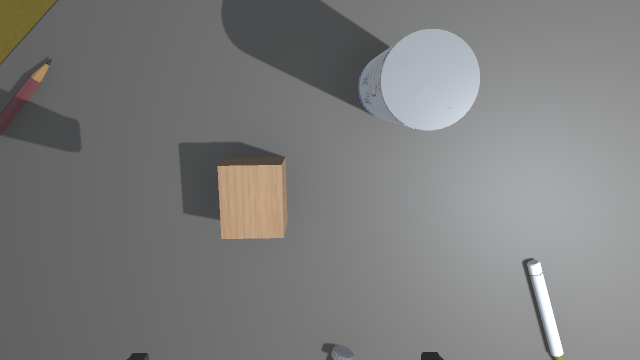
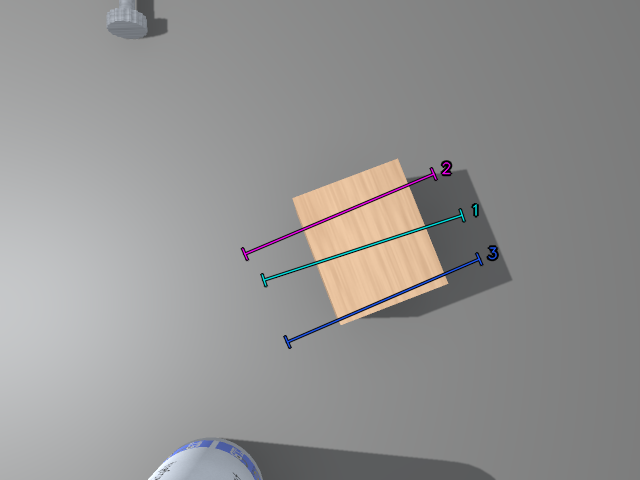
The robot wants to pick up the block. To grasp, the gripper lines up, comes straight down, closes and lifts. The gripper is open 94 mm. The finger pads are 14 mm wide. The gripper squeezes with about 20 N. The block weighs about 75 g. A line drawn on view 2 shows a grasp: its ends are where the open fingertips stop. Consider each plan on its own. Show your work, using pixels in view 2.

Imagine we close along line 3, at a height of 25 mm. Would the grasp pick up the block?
Open fingertips: (287, 342) and (479, 259)
Way in: clear.
The fingers overlap it by 22 mm from their tips.
Width at the pads: 46 mm
Once gripped, the pads press on it head-on.
Weight: about 75 g
Center of mass: (364, 245), 26 mm horizontally from the middle of where it's gripped
The pads can hold that.
Answer: Yes

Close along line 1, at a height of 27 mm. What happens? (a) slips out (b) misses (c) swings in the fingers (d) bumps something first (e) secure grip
Open fingertips: (263, 280) and (462, 215)
Way in: clear.
The fingers overlap it by 21 mm from their tips.
Width at the pads: 47 mm
Once gripped, the pads press on it head-on.
Weight: about 75 g
Center of mass: (364, 245), 1 mm horizontally from the middle of where it's gripped
The pads can hold that.
Answer: e
